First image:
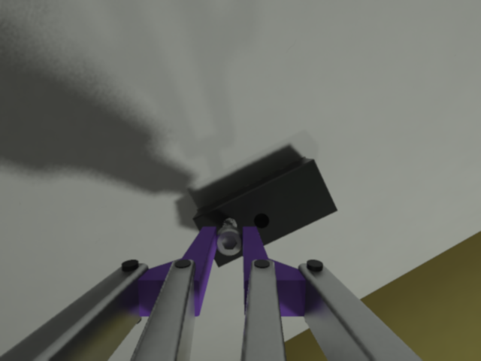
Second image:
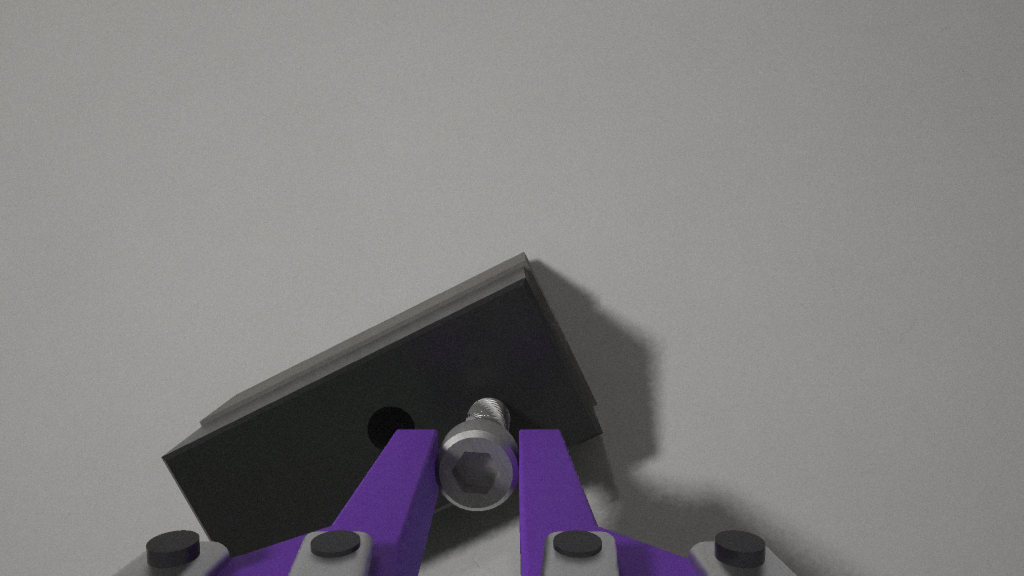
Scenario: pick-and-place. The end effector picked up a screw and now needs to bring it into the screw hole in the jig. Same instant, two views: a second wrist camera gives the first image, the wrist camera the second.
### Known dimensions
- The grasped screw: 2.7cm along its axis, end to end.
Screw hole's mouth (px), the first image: (261,220)
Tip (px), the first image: (229,225)
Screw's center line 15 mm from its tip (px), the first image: (229,234)
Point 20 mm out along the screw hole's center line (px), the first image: (265,232)
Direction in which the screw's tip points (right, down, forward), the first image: [-0.04, -0.12, 0.99]
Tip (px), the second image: (489,417)
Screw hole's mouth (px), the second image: (391,429)
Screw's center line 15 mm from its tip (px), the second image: (482,445)
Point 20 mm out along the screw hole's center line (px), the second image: (370,470)
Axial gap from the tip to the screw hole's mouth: 0.3 mm
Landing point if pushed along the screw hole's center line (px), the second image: (489,417)
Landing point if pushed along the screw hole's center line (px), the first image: (229,224)
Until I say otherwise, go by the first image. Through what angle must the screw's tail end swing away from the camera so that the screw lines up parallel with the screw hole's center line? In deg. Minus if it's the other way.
0
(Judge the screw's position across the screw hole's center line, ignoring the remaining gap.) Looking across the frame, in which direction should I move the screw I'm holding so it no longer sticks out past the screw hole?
To the right.
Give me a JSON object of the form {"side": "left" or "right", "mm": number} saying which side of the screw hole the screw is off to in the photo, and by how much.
{"side": "left", "mm": 18.0}
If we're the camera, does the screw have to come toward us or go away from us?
toward us
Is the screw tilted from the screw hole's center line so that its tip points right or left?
Left
